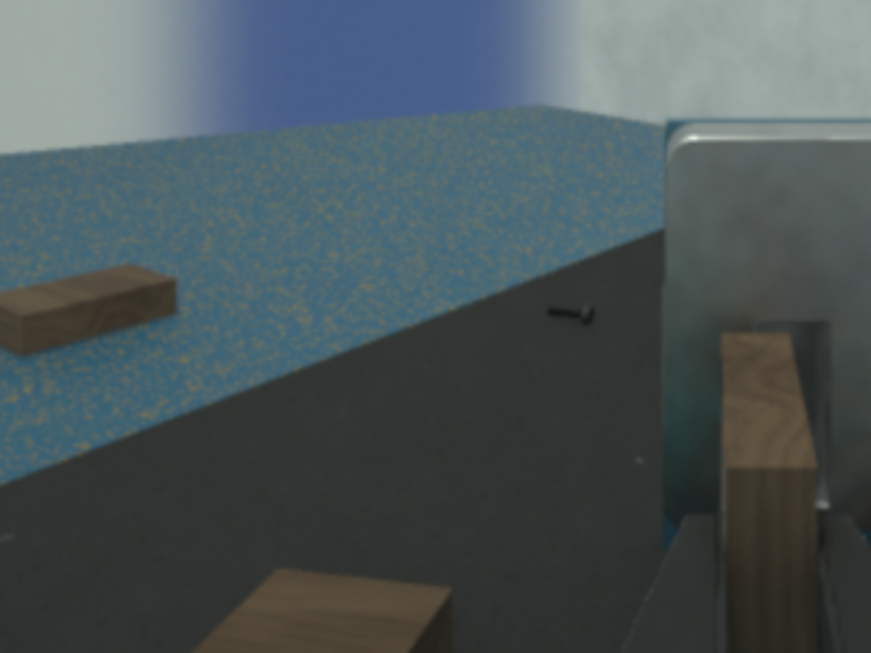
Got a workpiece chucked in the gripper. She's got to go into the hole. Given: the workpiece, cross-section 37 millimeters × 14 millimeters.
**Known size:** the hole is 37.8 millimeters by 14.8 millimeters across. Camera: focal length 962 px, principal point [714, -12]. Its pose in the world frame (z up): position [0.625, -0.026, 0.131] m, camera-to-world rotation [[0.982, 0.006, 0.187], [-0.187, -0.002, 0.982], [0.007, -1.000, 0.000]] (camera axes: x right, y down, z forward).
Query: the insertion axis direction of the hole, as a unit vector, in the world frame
[0.15, 0.99, 0.00]
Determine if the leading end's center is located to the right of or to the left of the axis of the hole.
Left
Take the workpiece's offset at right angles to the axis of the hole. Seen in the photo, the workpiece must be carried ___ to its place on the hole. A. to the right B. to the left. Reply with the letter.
A
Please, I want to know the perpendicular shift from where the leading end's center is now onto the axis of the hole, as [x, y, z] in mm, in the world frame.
[7.6, -1.2, 0.4]
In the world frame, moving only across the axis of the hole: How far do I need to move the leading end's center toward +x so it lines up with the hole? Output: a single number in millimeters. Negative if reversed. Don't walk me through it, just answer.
+7.6
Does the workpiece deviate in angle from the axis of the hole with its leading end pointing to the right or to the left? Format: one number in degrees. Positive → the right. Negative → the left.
+2
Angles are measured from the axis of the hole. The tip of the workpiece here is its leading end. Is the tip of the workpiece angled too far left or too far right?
Too far right
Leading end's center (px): [755, 421]
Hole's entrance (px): [790, 414]
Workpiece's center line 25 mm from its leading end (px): [761, 486]
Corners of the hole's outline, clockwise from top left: [756, 325], [826, 325], [824, 503], [755, 503]
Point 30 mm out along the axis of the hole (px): [809, 487]
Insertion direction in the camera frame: [-0.03, 0.00, 1.00]
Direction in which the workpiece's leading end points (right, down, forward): [0.00, -0.02, 1.00]
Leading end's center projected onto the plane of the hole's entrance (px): [754, 416]
